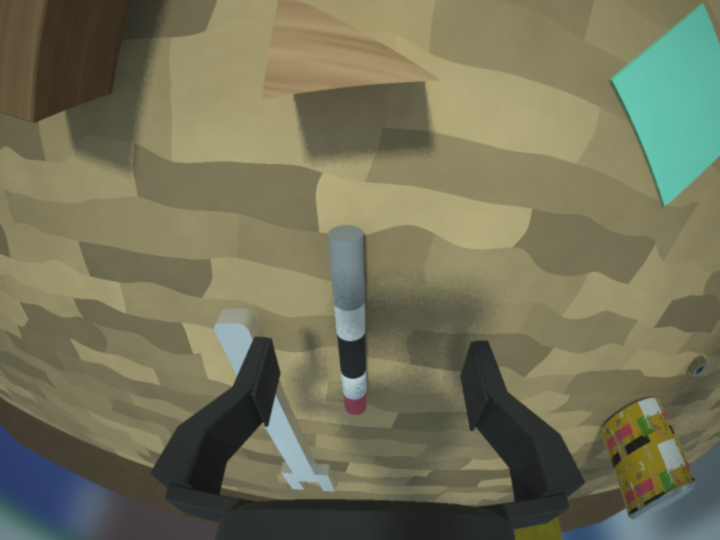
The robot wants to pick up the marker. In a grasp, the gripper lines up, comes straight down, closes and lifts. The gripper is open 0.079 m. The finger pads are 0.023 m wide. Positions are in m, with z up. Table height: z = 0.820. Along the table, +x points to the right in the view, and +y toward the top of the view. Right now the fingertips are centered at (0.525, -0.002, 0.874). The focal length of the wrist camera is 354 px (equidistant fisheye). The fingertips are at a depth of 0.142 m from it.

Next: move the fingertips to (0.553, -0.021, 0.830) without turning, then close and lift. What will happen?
A finger hits the marker on the way in.

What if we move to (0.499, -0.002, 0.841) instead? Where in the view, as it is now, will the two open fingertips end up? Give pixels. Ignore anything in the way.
(241, 303) and (400, 307)

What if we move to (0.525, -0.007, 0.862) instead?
(283, 343) and (458, 346)

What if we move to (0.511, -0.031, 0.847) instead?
(270, 352) and (419, 356)

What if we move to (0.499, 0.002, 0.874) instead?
(219, 345) and (406, 353)

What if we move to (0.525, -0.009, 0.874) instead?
(279, 366) and (461, 369)

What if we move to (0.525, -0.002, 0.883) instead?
(272, 372) and (468, 375)
